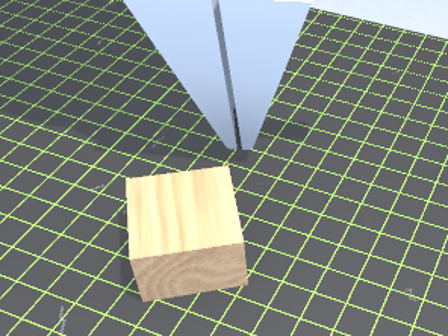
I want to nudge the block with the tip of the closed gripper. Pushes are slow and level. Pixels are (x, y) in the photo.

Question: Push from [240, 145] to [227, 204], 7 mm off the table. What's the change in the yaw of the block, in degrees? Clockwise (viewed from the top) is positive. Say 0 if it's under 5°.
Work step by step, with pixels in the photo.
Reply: In the photo, it goes mostly down.
The center of mass is at [186, 231]. Projected to the push's height, it's at [188, 237].
The push's line passes right of the center of mass.
Pushing down, right of the center of mass, turns it clockwise.
Answer: 11
